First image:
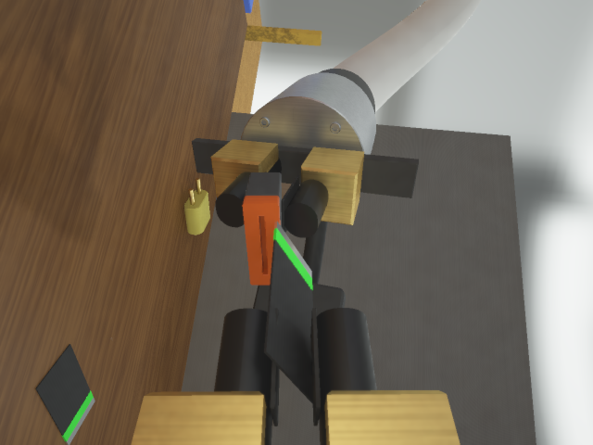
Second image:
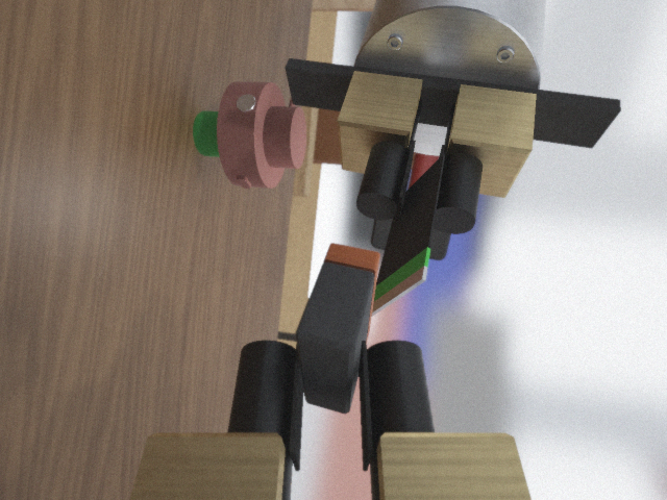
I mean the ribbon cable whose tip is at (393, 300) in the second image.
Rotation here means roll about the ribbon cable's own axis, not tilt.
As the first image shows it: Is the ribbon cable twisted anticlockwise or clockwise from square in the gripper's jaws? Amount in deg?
anticlockwise, 29 deg

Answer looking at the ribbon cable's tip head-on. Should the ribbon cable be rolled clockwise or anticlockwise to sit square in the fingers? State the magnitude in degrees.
anticlockwise, 29 deg
